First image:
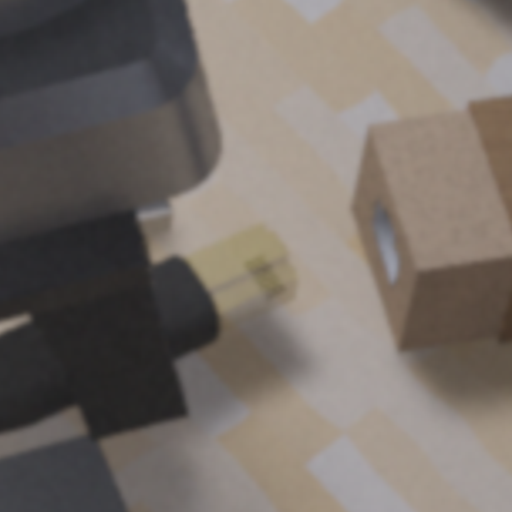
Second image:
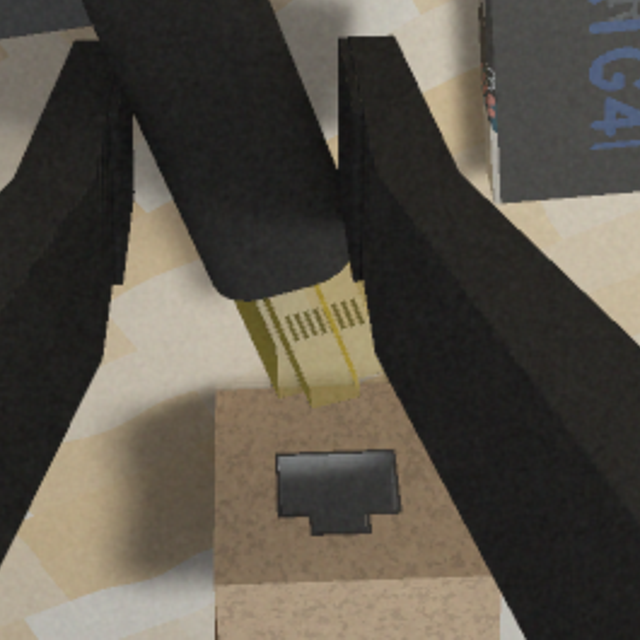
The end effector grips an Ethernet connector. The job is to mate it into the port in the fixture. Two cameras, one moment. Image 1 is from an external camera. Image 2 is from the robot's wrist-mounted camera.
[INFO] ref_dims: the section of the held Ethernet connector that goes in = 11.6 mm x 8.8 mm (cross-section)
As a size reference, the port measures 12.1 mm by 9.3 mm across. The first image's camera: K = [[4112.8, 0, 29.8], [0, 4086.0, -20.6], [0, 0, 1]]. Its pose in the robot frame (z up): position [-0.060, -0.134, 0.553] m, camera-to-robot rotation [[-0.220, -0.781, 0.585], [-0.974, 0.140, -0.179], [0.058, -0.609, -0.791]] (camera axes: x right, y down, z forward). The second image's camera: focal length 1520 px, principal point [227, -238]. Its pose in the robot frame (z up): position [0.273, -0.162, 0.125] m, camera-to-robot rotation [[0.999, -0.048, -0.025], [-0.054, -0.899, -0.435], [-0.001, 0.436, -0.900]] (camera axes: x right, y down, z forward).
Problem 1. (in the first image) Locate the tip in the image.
[279, 260]
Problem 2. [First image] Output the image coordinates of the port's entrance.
[385, 242]
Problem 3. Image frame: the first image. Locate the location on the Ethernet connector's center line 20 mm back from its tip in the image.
[170, 309]
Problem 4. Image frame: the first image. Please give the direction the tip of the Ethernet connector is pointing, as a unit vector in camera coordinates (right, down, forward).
[0.87, -0.37, 0.32]
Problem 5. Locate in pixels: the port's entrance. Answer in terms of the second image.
[337, 482]
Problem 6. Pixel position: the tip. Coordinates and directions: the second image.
[333, 360]
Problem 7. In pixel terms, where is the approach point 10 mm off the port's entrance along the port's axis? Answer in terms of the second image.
[335, 415]
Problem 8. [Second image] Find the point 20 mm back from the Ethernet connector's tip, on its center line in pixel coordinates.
[269, 213]
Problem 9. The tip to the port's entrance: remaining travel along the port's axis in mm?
17.5 mm
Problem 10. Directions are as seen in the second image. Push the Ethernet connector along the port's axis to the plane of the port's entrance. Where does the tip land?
[337, 481]
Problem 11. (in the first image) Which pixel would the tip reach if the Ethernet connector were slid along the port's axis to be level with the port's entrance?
[385, 243]
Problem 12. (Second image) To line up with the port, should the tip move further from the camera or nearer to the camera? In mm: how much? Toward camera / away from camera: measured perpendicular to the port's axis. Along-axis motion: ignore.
0.2 mm nearer
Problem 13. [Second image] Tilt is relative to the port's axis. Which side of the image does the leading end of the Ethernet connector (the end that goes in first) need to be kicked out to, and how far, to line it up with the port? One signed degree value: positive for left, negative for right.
16°
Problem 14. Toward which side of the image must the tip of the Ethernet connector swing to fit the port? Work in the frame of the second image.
Left
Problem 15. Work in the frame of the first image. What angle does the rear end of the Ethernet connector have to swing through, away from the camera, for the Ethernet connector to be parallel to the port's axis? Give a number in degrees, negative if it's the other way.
+8
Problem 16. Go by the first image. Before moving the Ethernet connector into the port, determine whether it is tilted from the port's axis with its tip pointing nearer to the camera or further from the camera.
further
